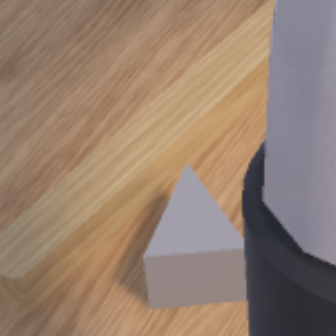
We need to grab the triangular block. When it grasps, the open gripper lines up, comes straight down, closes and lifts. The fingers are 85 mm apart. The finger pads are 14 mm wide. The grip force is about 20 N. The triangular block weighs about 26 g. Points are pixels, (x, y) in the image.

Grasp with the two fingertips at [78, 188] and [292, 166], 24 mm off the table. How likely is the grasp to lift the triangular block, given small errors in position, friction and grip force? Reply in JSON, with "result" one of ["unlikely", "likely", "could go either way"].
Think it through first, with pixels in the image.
Way in: clear.
The fingers overlap it by 4 mm from their tips.
Width at the pads: 8 mm
Once gripped, the pads press on it about 20° from head-on.
Weight: about 26 g
Center of mass: [195, 248], 28 mm horizontally from the middle of where it's gripped
The pads can hold that.
Answer: {"result": "likely"}
